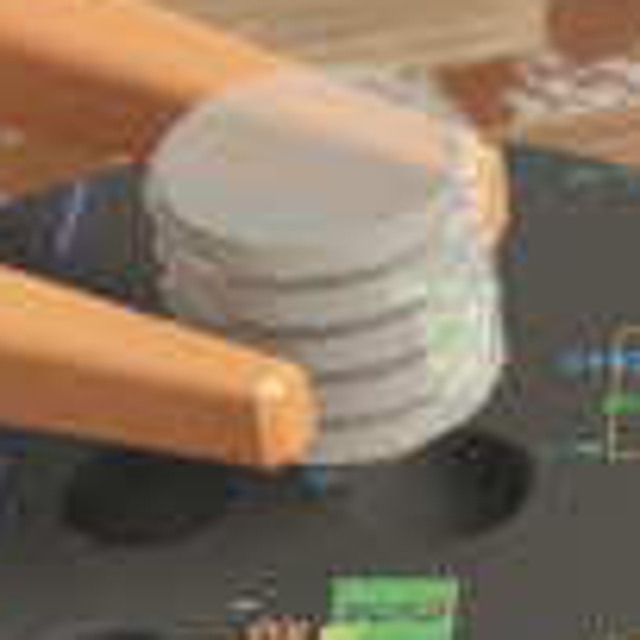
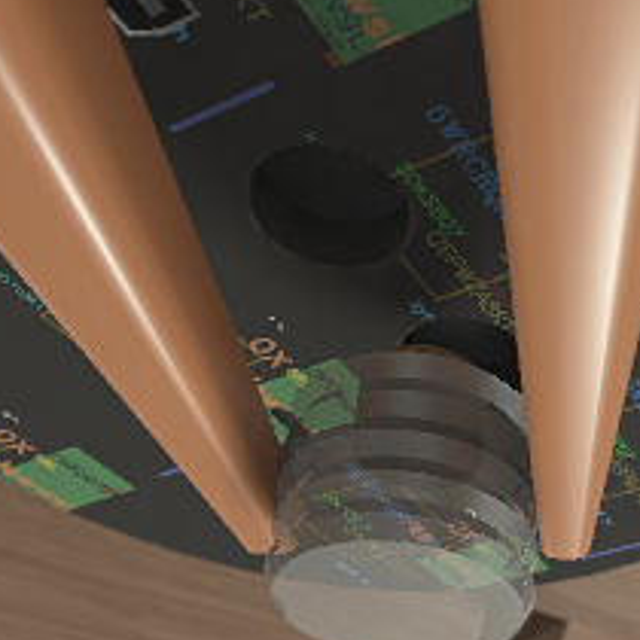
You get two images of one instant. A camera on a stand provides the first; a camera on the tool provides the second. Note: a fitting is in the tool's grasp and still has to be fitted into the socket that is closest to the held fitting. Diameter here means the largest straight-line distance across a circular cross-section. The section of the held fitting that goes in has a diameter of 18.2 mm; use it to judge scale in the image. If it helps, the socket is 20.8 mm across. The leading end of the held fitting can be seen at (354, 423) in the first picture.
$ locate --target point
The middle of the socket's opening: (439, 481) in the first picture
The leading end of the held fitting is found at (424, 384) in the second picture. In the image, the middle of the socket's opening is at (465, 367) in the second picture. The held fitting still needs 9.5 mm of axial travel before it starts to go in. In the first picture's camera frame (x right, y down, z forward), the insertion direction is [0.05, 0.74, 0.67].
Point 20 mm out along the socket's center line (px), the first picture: (420, 343)
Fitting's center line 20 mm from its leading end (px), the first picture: (331, 281)
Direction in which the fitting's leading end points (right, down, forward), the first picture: [0.05, 0.74, 0.67]
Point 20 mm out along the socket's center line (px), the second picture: (456, 474)
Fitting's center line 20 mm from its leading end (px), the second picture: (412, 499)
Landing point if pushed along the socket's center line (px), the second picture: (430, 334)
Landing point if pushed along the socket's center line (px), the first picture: (364, 487)

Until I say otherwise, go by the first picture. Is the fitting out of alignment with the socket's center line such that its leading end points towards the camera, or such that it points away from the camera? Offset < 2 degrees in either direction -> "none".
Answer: none

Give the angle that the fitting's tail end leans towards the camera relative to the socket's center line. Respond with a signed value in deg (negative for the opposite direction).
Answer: 0.0

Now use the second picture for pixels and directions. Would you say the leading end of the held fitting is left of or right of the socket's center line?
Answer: Left

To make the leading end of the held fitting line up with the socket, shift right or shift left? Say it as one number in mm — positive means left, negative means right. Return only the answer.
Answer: -5.8
